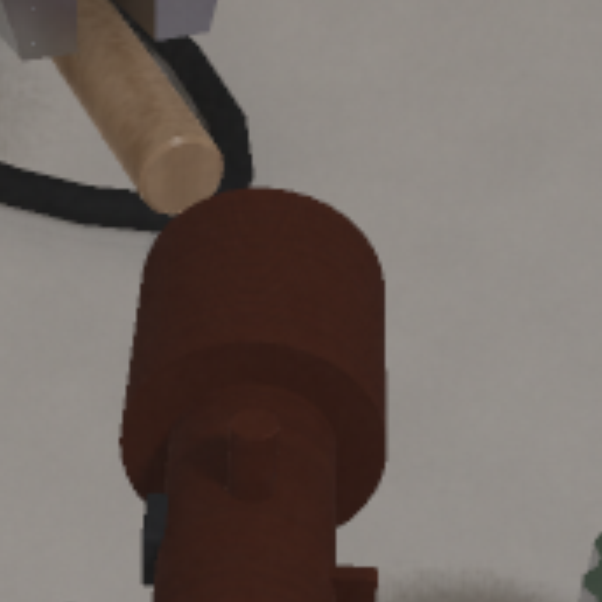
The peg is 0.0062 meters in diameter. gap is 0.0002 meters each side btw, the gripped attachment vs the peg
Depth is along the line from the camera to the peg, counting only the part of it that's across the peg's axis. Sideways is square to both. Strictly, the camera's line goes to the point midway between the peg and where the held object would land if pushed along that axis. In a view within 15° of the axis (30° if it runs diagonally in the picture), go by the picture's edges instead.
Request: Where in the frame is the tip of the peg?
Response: (183, 178)
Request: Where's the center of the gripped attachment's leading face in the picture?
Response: (262, 289)
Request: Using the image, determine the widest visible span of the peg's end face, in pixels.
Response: 91
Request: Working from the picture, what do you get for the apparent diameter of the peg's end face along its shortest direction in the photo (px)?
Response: 72
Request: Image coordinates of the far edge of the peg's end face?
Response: (203, 207)
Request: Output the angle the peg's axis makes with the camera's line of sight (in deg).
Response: 38
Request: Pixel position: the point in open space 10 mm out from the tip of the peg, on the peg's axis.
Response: (237, 256)
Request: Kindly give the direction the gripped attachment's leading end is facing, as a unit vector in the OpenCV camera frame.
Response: [0.05, -0.67, 0.74]
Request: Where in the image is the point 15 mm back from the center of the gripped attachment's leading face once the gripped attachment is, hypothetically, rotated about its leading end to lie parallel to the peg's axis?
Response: (360, 430)
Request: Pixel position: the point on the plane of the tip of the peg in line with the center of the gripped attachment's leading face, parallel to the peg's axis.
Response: (183, 175)
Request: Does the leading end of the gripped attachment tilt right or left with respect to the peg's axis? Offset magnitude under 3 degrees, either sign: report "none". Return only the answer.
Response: right
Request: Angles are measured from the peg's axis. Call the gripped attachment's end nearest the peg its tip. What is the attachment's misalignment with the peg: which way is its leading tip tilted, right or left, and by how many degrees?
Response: Right, 21 degrees
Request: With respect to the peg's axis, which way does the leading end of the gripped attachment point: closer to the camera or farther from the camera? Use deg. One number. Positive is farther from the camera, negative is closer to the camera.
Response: +13
